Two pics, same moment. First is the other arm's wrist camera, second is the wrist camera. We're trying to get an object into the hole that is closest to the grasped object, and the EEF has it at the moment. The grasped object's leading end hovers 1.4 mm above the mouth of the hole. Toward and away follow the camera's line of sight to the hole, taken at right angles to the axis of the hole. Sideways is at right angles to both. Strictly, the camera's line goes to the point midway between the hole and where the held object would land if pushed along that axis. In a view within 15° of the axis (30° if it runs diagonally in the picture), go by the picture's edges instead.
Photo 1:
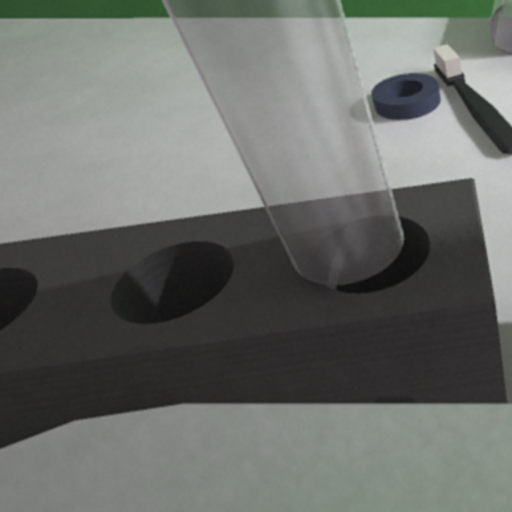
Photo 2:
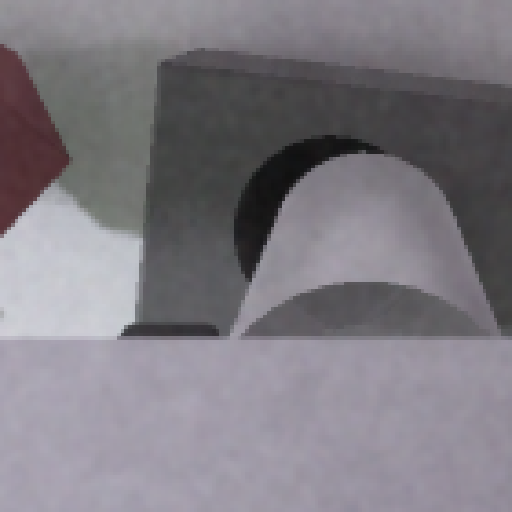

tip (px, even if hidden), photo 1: (349, 249)
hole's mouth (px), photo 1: (371, 251)
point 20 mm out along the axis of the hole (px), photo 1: (349, 185)
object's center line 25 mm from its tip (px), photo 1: (316, 162)
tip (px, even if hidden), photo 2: (365, 243)
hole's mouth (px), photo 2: (331, 233)
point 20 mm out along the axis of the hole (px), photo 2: (328, 259)
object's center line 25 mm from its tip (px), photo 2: (365, 278)
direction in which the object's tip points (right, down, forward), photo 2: [0.00, -0.17, 0.98]
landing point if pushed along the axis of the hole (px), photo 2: (365, 241)
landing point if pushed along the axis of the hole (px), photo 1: (351, 253)
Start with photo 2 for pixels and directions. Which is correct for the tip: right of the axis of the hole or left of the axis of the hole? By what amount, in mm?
5.3 mm right
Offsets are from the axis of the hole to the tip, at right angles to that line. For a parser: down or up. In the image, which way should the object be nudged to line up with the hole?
up
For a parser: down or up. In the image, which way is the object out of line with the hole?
down
